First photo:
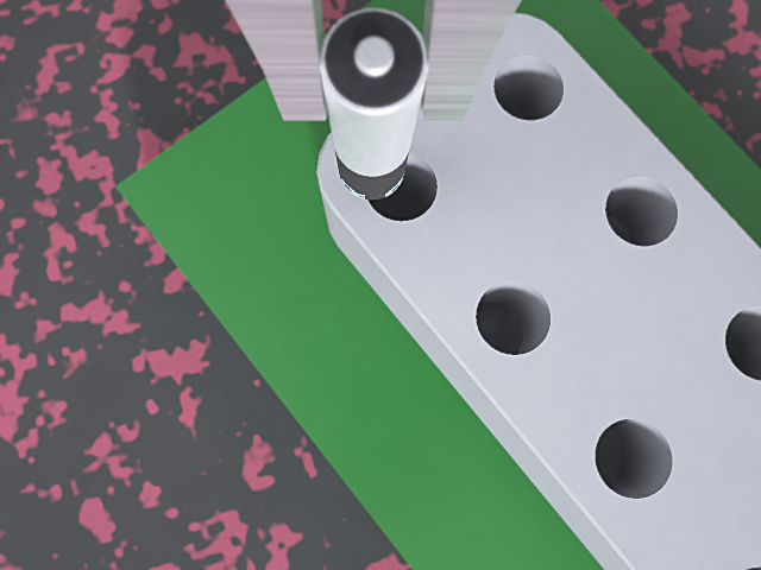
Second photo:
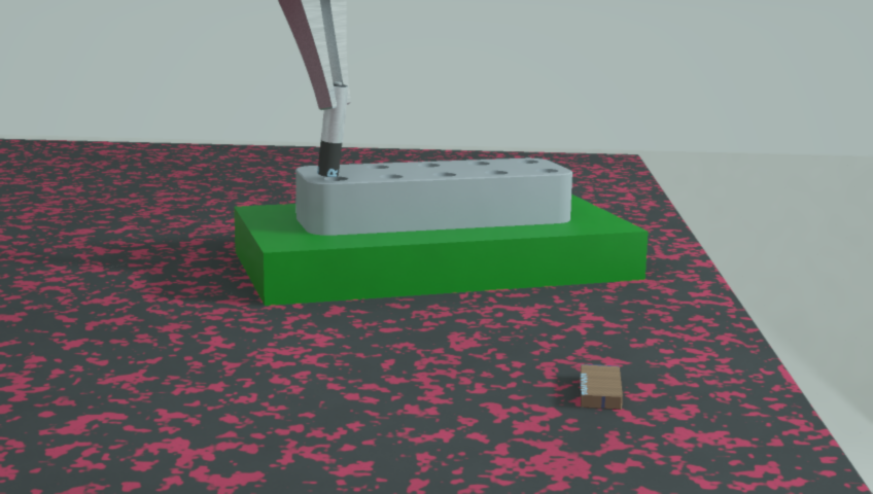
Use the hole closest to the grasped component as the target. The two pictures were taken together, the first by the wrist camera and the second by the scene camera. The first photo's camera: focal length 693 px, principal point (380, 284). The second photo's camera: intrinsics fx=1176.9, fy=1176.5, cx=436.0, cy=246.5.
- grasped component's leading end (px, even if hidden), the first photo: (371, 167)
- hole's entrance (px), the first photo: (401, 186)
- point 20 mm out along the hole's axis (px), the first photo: (407, 137)
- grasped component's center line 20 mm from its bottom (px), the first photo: (372, 131)
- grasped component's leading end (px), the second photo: (327, 174)
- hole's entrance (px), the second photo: (336, 178)
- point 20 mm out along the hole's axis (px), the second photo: (336, 138)
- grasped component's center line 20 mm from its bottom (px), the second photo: (332, 134)
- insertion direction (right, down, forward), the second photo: [-0.02, 0.97, 0.24]
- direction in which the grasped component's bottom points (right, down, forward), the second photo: [-0.13, 0.95, 0.28]
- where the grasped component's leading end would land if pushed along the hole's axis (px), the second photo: (327, 179)
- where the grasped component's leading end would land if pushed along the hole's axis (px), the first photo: (371, 173)
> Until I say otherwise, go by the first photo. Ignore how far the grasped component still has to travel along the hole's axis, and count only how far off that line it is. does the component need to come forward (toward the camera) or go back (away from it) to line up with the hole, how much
forward, 1.9 mm
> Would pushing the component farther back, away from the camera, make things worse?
Yes
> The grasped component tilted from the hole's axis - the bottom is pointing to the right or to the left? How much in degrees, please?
1 degree left
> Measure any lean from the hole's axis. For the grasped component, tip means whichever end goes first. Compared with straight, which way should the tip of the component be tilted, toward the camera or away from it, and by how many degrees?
Toward the camera, 7°
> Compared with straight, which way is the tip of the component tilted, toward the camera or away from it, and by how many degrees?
Away from the camera, 7°
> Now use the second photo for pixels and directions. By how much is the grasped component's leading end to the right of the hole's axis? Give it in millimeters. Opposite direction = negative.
-4.2
